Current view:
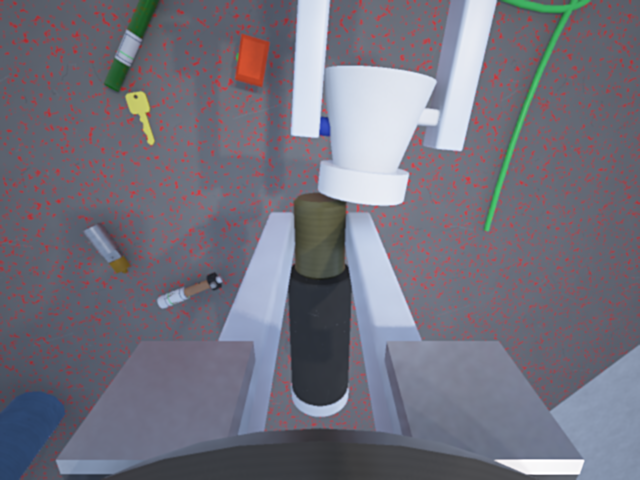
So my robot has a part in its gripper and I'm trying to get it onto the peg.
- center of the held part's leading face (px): [360, 194]
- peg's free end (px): [320, 197]
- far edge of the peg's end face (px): [321, 192]
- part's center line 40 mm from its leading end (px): [377, 85]
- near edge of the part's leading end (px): [362, 204]
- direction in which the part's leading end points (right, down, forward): [-0.11, 0.93, 0.34]
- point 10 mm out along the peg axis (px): [320, 172]
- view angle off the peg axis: 78°
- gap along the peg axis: 2 mm
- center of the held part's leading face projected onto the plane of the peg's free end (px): [359, 199]
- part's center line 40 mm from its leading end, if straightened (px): [364, 84]
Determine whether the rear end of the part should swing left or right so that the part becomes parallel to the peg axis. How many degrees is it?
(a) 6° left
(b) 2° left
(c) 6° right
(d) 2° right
a
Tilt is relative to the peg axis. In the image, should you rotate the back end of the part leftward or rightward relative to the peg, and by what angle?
Leftward, 6°
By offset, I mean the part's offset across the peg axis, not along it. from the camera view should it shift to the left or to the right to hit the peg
to the left
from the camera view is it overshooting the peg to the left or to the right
to the right
